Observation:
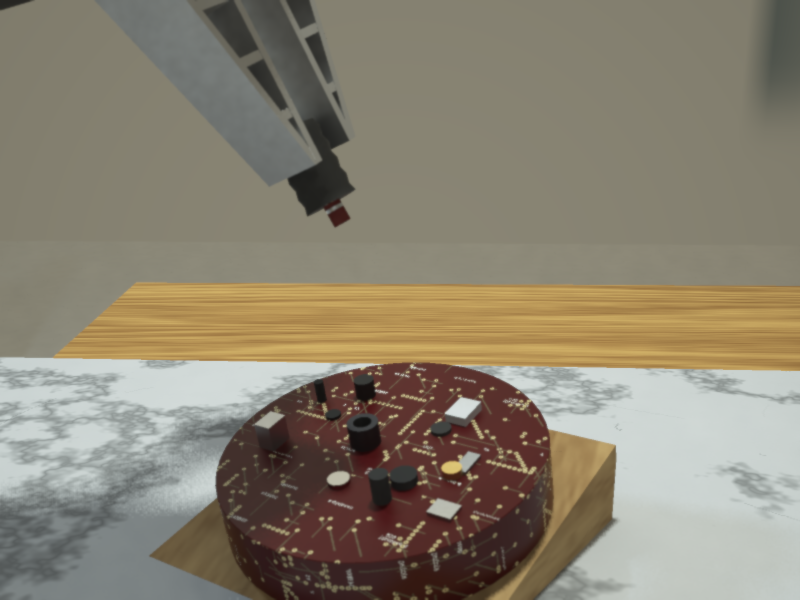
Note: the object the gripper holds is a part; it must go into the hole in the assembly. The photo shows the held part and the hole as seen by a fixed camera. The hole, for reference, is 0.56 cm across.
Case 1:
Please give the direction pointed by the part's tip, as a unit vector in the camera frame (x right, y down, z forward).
[0.49, 0.87, 0.08]

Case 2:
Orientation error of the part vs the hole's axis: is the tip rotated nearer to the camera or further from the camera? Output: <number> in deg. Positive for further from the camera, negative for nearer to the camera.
-22

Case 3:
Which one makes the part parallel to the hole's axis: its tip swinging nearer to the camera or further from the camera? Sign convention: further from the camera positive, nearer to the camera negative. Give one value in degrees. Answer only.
22

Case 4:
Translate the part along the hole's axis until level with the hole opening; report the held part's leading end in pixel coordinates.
[374, 413]

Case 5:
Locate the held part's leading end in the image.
[342, 223]

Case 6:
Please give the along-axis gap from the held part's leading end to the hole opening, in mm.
60.2

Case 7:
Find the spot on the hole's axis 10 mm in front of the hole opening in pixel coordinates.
[357, 392]

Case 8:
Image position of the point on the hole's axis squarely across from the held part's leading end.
[328, 230]

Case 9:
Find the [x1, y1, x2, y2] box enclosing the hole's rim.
[352, 416, 371, 427]

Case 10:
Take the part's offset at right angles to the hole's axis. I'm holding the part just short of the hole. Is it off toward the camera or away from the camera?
It's off away from the camera.

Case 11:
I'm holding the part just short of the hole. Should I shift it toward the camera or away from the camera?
I should shift it toward the camera.

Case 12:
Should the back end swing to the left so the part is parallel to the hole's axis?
No

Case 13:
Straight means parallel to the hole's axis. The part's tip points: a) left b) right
b

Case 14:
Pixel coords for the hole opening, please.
[362, 422]

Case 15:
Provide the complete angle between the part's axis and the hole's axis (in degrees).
29
